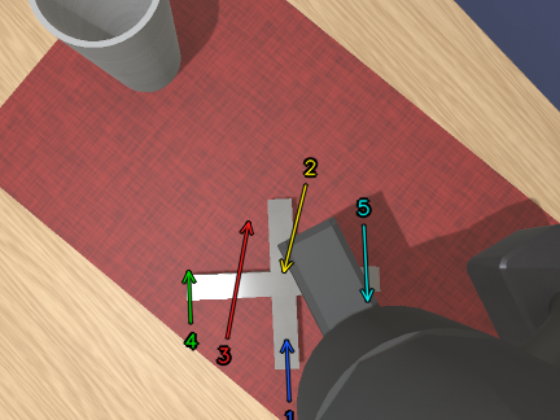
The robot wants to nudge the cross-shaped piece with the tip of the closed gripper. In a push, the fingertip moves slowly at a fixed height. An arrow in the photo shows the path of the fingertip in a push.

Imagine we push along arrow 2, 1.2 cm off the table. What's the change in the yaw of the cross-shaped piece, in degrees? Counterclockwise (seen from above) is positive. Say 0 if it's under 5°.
10
